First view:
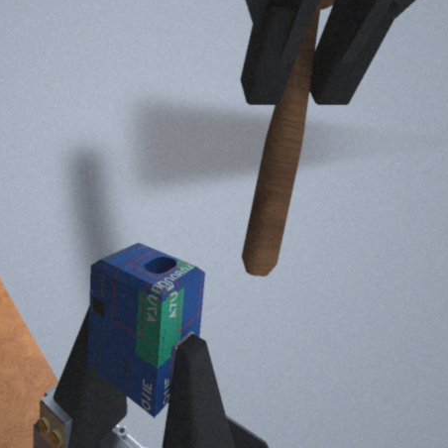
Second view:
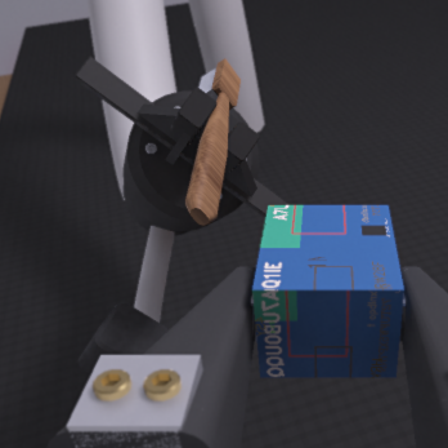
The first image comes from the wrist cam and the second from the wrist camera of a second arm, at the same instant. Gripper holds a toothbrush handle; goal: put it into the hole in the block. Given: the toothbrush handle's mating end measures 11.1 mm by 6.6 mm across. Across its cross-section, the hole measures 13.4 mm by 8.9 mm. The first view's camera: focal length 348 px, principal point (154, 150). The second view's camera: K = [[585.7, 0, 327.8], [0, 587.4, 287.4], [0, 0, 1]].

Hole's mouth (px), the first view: (160, 264)
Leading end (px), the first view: (256, 273)
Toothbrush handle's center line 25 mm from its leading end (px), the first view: (274, 189)
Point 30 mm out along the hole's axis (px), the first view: (166, 182)
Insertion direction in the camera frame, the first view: [-0.06, 0.99, 0.16]
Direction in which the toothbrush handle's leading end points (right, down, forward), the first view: [-0.18, 0.98, 0.06]
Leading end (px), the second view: (199, 216)
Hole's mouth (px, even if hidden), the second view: (313, 235)
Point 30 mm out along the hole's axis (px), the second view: (315, 190)
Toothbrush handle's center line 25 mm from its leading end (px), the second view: (209, 171)
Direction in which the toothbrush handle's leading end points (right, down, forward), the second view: [0.04, 0.68, -0.73]
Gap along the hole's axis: 10 mm
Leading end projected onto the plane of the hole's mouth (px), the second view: (193, 232)
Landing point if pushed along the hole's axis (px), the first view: (253, 303)
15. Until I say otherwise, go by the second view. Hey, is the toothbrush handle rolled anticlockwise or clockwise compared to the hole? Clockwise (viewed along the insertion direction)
Clockwise
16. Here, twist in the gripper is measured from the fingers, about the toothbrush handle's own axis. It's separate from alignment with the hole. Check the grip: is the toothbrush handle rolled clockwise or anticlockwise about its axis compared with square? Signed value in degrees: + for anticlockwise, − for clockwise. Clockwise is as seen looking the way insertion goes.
21
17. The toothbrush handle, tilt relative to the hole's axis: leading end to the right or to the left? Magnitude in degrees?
4 degrees right
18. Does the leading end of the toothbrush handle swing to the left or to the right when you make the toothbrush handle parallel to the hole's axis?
Left
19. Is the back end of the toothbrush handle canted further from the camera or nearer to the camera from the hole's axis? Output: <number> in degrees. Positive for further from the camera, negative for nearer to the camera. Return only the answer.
-8
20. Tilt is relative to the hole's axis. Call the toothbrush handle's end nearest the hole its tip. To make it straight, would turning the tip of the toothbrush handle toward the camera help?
Yes
